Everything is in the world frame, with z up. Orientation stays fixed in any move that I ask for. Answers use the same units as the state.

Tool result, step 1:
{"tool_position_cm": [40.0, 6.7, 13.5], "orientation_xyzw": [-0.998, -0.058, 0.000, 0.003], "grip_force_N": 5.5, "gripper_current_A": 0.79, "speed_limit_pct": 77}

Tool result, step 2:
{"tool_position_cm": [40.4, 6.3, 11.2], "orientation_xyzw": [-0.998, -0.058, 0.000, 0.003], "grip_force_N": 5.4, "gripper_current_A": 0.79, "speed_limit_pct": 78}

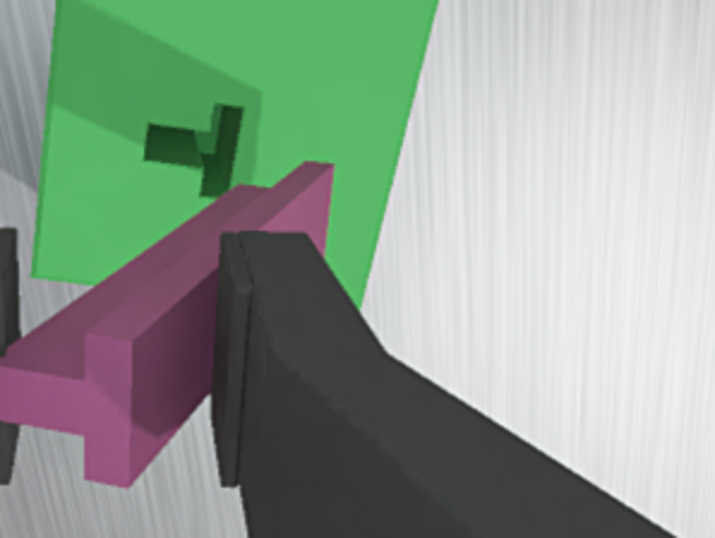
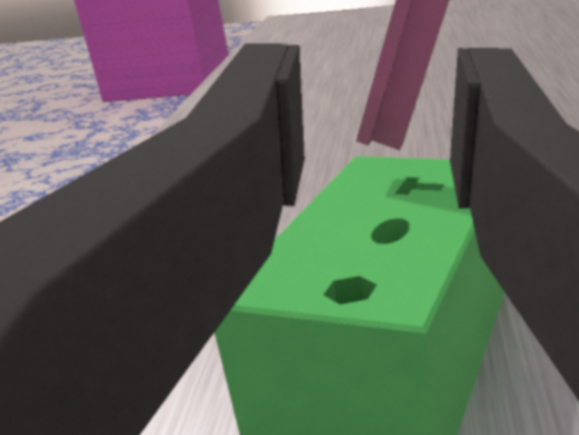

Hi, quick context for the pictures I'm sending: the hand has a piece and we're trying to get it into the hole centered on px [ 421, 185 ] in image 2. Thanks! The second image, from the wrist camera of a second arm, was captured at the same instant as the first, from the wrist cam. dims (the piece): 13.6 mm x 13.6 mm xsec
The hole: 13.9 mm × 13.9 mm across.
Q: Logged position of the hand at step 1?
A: [40.0, 6.7, 13.5]
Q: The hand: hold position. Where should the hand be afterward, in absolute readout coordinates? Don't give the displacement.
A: [40.4, 6.3, 11.2]
